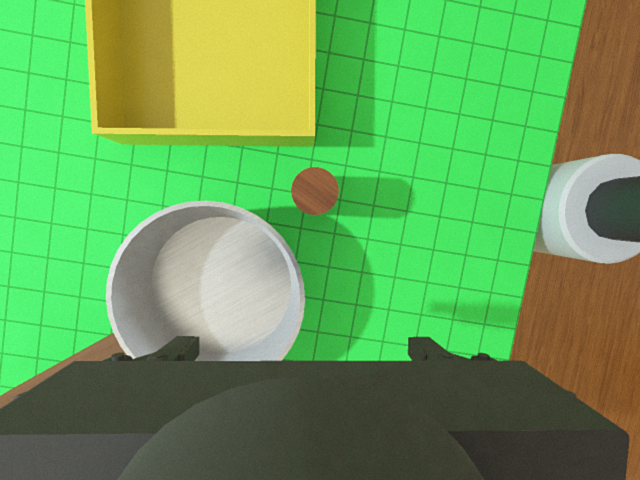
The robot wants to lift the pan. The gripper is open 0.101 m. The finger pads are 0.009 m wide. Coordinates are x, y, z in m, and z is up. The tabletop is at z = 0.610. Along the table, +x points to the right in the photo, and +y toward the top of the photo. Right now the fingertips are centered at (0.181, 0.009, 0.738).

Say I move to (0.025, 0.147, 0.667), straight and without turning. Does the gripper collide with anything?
No

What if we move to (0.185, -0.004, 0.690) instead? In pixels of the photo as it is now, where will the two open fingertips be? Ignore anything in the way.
(231, 334) and (391, 335)

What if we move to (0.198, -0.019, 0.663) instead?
(258, 340) and (399, 341)

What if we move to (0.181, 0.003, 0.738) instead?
(200, 357) and (407, 357)

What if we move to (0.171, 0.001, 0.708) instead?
(199, 337) and (376, 338)
